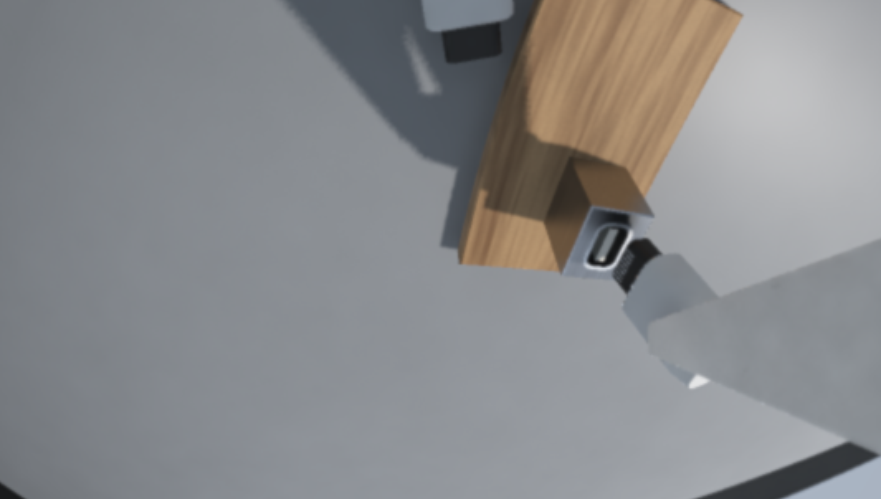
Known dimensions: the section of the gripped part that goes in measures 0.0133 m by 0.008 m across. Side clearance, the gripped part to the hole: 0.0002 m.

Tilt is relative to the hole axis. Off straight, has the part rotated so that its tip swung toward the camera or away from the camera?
Toward the camera

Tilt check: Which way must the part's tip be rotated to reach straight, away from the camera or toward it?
The tip must be rotated 11° away from the camera.

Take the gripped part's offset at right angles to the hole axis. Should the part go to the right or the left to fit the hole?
It should go to the left.

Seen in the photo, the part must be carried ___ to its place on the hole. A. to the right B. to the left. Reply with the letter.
B

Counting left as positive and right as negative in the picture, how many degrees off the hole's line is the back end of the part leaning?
-12°

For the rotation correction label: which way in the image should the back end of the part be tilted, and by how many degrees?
Left, 12°

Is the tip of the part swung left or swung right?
It's swung left.
